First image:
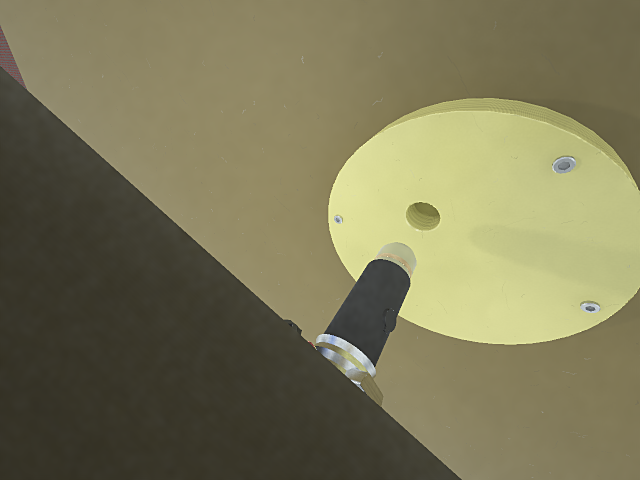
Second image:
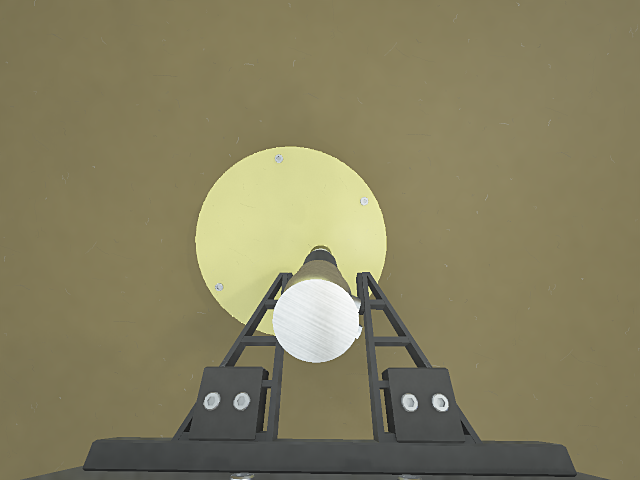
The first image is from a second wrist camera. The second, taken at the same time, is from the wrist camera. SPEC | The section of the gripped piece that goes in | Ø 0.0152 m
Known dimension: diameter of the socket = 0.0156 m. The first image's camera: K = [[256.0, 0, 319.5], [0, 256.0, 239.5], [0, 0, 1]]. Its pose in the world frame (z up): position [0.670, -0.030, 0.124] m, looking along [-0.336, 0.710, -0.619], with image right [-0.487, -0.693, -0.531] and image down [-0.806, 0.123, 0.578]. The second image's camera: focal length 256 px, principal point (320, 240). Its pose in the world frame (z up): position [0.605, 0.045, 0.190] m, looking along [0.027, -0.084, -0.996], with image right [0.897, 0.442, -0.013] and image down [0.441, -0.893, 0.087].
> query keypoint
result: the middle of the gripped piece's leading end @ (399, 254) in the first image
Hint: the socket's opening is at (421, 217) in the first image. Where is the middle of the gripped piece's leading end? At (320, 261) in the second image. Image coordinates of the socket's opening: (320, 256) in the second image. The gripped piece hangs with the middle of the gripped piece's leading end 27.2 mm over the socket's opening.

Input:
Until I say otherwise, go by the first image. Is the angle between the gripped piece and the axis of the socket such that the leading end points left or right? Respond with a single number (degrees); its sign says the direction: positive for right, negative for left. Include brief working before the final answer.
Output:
Leading end at (399, 254)
50 mm back along its center line: (342, 361)
If it were straight, that would be at (340, 361)
The difference has a component of 1.8 px right
At about 3.67 px/mm, that's 1.8 / 3.67 = 0.5 mm
Its rear end leans asin(0.5 / 50) = 1° that way, so its leading end points left
Answer: -1
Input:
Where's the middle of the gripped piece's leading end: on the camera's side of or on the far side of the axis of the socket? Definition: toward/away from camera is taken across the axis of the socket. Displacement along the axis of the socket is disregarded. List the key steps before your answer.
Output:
Leading end at (399, 254), socket at (421, 217)
Gap along the axis ≈ 27.2 mm
Pushed straight in, it lands at (418, 219)
Its miss has a component of 2.7 px away from the camera
Scale that way ≈ 1.78 px/mm
Offset = 2.7 / 1.78 = 1.5 mm
Answer: far side
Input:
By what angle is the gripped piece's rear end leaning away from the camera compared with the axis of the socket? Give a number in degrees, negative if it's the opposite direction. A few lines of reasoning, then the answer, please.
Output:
Leading end at (399, 254)
50 mm back along its center line: (342, 361)
If it were straight, that would be at (340, 361)
The difference has a component of 0.9 px towards the camera
At about 1.3 px/mm, that's 0.9 / 1.3 = 0.7 mm
Its rear end leans asin(0.7 / 50) = 1° that way, so its leading end points away from the camera
Answer: -1
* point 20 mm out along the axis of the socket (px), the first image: (408, 242)
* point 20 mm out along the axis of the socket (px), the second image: (320, 261)
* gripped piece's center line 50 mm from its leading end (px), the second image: (318, 285)
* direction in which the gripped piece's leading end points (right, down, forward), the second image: [0.02, -0.10, 0.99]
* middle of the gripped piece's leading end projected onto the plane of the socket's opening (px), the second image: (321, 254)
